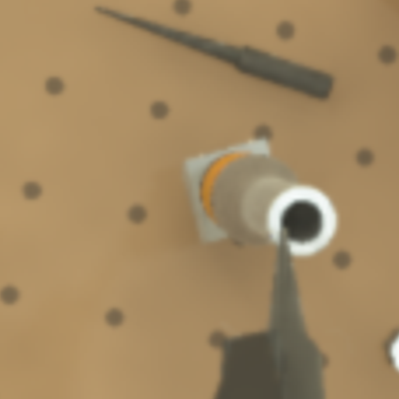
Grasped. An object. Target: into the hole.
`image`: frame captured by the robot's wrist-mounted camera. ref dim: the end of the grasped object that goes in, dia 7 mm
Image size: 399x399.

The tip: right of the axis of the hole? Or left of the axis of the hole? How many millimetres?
4.9 mm left

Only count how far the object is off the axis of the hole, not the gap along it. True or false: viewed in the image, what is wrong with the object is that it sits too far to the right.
False

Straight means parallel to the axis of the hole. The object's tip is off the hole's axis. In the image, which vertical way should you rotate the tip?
Down

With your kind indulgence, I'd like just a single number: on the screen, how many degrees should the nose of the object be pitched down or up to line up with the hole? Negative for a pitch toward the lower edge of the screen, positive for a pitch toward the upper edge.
-16°

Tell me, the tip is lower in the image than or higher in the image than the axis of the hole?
Lower

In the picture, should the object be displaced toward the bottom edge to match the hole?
No

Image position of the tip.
[282, 230]

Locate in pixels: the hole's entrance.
[302, 221]

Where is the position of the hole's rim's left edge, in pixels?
[279, 221]

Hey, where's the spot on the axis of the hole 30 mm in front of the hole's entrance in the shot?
[325, 232]

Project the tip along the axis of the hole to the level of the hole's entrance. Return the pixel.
[277, 227]

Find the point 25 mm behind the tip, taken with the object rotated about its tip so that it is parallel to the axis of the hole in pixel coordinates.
[300, 241]

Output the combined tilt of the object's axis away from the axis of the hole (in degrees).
17
